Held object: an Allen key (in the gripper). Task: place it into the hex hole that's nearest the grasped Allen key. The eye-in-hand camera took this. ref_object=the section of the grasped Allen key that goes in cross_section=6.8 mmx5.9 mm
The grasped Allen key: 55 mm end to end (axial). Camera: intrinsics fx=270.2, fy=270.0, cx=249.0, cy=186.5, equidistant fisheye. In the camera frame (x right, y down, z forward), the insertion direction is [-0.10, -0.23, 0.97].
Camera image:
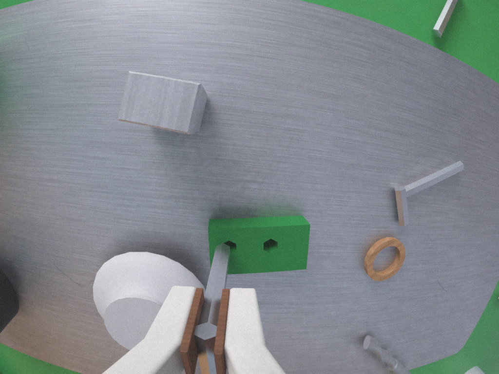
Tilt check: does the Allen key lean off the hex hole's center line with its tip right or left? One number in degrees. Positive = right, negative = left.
6
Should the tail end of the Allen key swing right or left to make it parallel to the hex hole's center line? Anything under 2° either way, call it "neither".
right
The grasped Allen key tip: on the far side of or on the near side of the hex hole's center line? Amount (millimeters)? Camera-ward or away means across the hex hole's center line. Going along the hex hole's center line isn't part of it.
near side, 0.7 mm
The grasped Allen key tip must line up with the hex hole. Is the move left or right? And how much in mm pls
right, 2.5 mm
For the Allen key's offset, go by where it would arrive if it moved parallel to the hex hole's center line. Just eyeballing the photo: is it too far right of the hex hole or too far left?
It's too far left.
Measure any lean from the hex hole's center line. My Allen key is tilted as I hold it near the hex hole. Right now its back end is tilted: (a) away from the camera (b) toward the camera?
a
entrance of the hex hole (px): (229, 247)
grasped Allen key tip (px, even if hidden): (223, 249)
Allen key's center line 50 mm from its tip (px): (207, 336)
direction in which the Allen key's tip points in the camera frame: [0.00, -0.27, 0.96]
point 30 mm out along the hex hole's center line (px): (231, 286)
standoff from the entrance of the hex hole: 2.9 mm
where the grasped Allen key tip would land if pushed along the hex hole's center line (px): (223, 246)
